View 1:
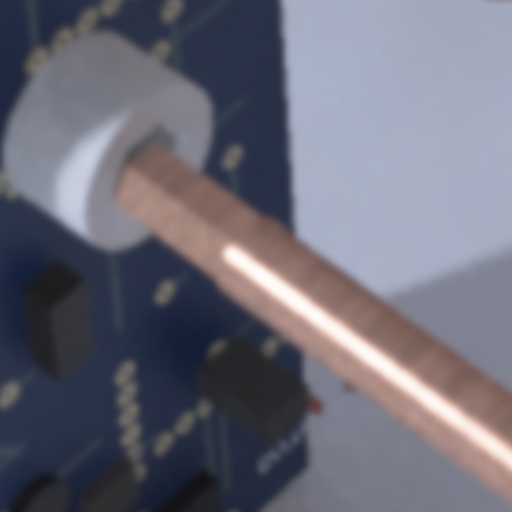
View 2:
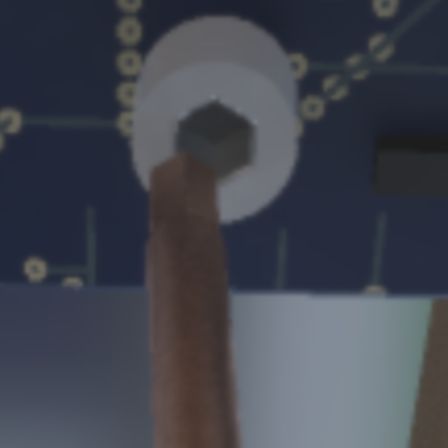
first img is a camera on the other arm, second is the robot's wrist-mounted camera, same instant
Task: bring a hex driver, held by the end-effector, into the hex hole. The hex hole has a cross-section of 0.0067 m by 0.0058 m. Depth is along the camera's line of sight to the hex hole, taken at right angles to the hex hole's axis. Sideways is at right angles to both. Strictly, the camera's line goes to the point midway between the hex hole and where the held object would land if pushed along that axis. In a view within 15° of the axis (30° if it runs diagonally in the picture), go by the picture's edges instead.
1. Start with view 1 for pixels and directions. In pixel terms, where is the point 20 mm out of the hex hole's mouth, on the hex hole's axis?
(366, 313)
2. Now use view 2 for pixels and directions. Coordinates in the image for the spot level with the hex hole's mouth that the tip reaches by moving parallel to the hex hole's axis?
(182, 174)
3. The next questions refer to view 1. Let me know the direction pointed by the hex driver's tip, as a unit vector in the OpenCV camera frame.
[-0.73, -0.45, 0.52]
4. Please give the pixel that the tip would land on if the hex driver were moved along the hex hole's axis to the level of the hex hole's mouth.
(122, 163)
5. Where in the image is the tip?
(139, 175)
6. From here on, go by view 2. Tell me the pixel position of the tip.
(182, 184)
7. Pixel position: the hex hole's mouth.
(214, 144)
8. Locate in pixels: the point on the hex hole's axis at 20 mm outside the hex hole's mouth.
(208, 279)
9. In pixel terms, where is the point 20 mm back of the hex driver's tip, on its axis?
(190, 323)
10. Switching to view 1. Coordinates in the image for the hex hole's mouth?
(149, 167)
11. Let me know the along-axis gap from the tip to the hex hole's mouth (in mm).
1.6
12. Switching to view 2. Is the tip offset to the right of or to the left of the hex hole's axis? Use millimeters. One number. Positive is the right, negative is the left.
-2.3
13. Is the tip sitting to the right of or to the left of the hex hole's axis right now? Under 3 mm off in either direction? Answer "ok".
ok
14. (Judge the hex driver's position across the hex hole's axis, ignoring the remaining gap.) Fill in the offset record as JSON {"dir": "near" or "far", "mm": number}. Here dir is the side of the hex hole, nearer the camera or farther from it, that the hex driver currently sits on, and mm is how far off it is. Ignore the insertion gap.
{"dir": "far", "mm": 2.5}
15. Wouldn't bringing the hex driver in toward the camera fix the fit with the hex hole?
Yes
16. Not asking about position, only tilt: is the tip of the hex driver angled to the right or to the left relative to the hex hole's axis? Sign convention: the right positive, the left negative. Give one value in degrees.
-3.5
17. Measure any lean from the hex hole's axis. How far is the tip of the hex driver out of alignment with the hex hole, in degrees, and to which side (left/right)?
3.5 degrees, left
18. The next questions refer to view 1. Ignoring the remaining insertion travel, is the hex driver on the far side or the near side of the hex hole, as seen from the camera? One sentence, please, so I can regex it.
It is on the near side.
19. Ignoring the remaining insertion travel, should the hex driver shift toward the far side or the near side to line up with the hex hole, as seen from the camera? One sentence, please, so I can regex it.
It should shift toward the far side.
